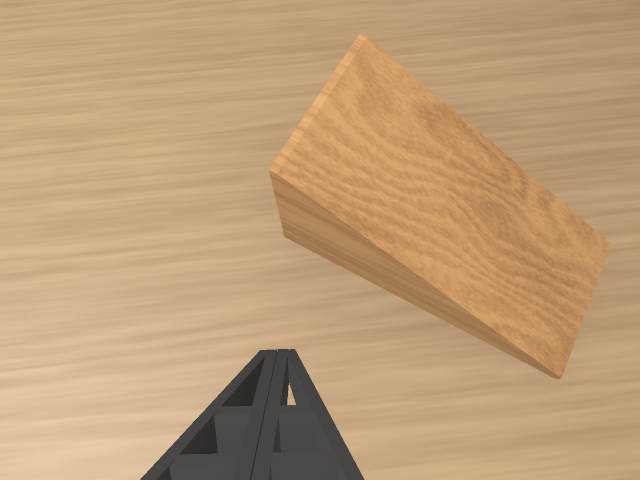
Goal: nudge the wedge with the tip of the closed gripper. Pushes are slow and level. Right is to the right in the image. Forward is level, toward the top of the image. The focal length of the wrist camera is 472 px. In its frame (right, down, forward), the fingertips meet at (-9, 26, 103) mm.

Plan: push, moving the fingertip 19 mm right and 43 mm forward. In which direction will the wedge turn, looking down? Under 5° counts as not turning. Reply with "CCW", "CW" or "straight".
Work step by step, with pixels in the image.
The push goes from (278, 361) to (357, 185).
In the image, it goes mostly up.
The center of mass is at (414, 204). Projected to the push's height, it's at (419, 193).
The push's line passes left of the center of mass.
Pushing up, left of the center of mass, turns it clockwise.
Answer: CW

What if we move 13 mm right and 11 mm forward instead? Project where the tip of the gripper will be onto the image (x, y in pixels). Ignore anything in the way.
(339, 310)

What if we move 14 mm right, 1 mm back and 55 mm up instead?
(361, 317)
